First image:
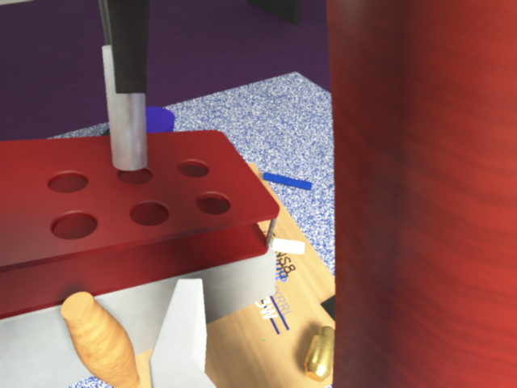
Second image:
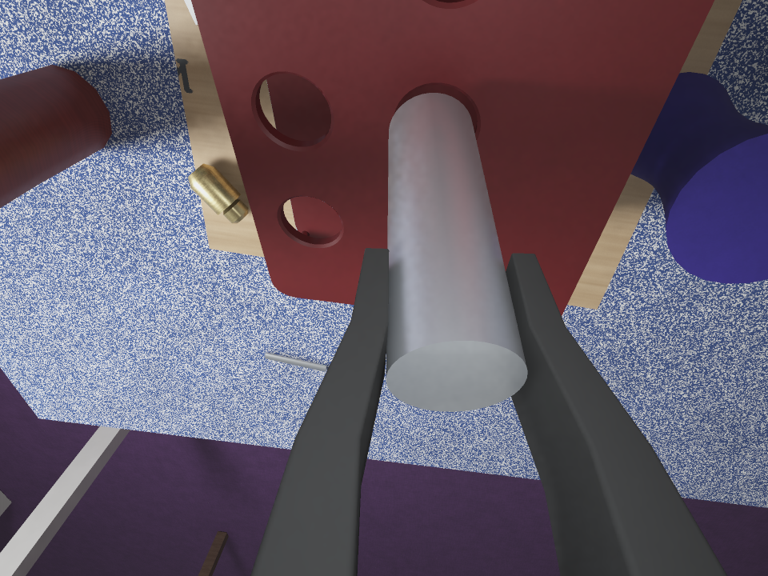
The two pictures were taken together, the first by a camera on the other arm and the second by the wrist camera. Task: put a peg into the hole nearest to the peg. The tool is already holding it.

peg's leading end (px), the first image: (130, 163)
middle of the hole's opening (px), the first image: (135, 174)
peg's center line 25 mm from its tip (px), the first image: (128, 135)
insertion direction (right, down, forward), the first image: [-0.19, 0.79, 0.59]
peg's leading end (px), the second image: (430, 133)
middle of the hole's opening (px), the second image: (436, 126)
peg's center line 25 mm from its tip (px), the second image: (435, 178)
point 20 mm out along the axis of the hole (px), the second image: (430, 157)
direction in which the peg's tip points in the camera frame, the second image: [0.01, -0.75, 0.66]
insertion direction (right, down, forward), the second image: [0.16, -0.75, 0.64]
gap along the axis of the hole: 0.013 m
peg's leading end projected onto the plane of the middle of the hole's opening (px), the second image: (433, 114)
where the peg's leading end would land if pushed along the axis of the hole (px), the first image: (130, 175)
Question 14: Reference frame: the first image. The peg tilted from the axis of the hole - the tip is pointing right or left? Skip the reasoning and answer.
right
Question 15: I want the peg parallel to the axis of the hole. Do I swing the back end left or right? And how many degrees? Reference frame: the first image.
2° right
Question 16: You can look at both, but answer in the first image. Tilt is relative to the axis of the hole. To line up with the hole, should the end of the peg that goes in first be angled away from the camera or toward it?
away
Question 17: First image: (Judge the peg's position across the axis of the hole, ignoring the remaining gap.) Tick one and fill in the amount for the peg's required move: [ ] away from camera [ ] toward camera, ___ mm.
Away from camera, 2 mm
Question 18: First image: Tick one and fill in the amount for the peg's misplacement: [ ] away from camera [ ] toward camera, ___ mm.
Toward camera, 2 mm
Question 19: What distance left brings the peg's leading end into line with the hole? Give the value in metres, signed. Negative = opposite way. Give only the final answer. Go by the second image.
-0.002
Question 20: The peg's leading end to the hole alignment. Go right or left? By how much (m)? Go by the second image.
0.002 m right
